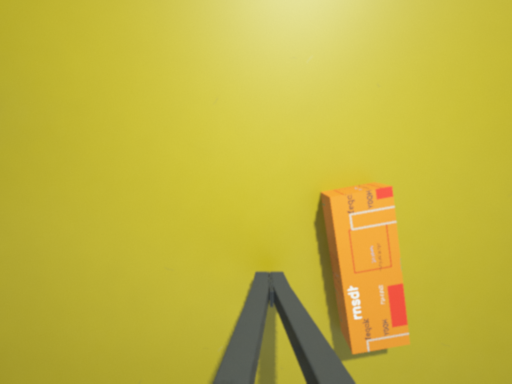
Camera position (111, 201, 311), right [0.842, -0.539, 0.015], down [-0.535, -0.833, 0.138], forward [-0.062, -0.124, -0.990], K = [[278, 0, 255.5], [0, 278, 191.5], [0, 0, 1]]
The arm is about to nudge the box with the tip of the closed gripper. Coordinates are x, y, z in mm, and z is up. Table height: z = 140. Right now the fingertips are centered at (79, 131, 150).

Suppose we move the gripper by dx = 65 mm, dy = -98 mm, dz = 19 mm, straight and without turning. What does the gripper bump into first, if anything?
The box
